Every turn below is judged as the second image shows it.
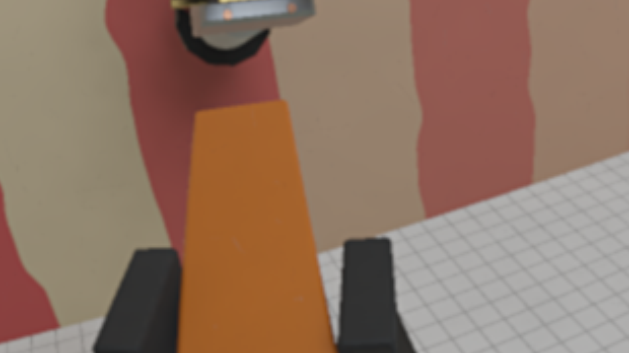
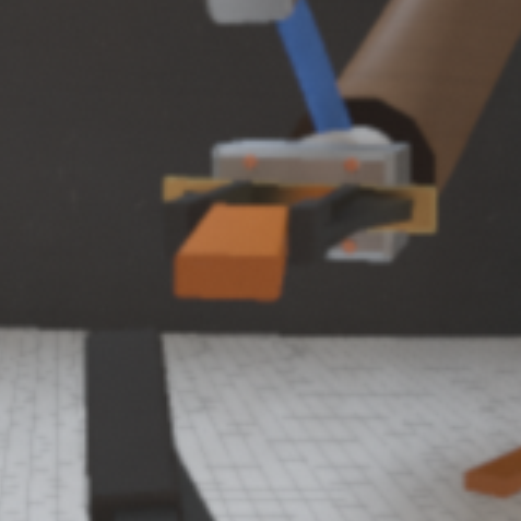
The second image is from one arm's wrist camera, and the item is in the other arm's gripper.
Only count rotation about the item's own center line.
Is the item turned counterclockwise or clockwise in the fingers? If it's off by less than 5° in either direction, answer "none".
none
